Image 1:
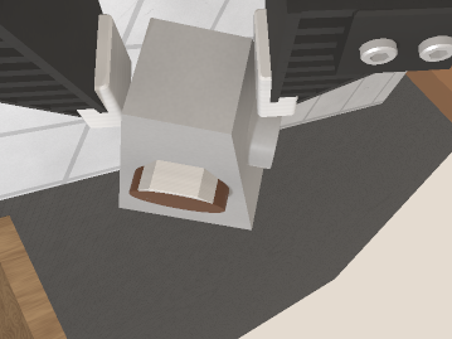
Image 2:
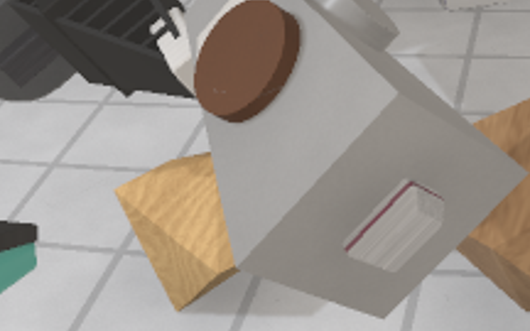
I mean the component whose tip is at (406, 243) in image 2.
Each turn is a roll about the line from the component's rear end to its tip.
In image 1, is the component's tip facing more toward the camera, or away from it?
Away
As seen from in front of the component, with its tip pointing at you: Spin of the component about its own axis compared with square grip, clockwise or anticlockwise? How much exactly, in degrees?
14.4 degrees anticlockwise
